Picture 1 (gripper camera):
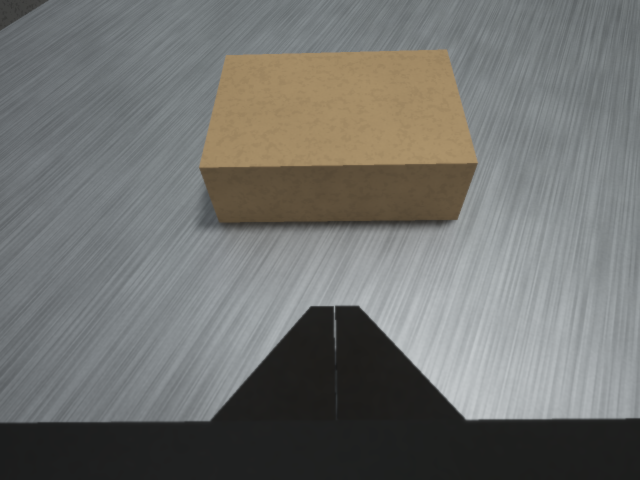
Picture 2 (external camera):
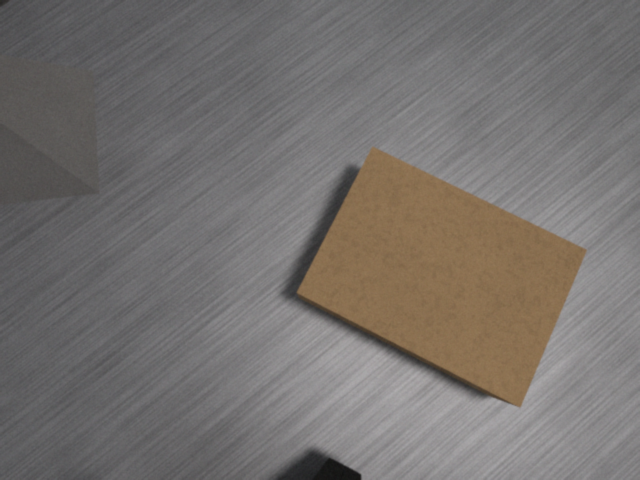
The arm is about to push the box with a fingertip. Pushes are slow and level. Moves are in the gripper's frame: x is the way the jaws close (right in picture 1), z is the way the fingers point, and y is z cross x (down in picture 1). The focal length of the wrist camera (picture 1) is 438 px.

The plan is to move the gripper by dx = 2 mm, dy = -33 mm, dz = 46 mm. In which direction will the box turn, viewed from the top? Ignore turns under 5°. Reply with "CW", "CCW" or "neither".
neither
